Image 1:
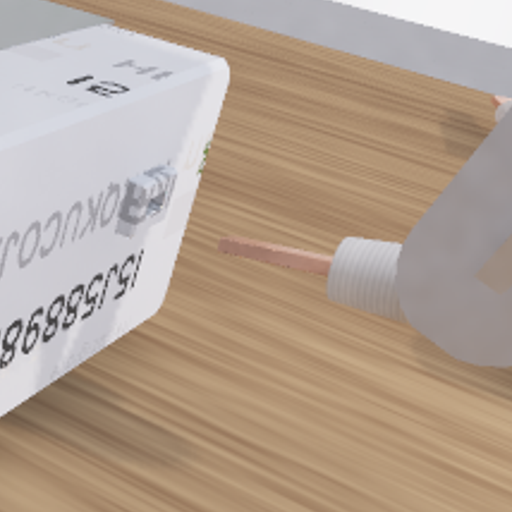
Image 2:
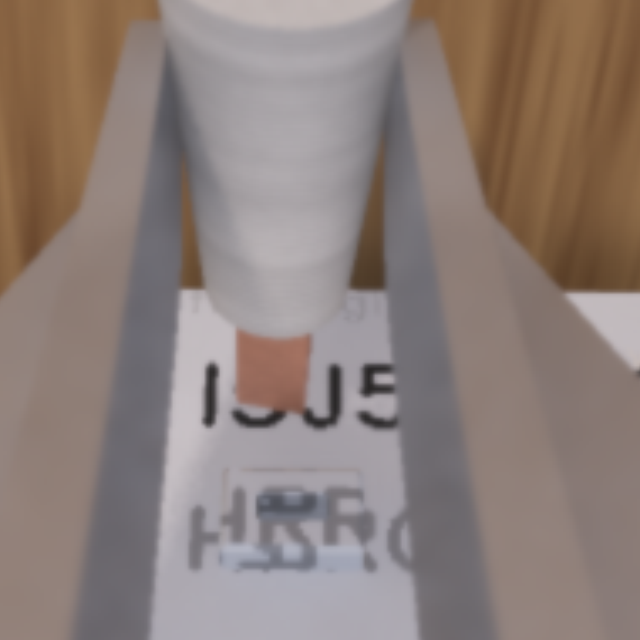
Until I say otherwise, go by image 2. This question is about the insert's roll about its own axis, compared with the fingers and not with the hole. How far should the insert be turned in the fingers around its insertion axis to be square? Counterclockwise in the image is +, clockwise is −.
11°

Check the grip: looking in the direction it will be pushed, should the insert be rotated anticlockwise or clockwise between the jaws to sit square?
It should be rotated anticlockwise between the jaws.

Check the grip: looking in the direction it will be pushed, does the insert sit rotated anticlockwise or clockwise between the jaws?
It sits rotated clockwise between the jaws.

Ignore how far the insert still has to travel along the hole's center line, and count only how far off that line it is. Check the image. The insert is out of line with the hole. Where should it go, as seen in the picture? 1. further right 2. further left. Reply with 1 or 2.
1

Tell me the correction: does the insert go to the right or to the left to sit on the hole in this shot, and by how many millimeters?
To the right, 1.3 millimeters

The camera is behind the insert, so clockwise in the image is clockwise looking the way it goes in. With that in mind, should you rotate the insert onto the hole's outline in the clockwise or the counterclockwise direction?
Rotate it in the counterclockwise direction.

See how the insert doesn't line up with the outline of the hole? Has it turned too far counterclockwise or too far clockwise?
clockwise

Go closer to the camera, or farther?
Closer.

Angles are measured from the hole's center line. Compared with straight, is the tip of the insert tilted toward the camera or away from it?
The tip is tilted 9° away from the camera.
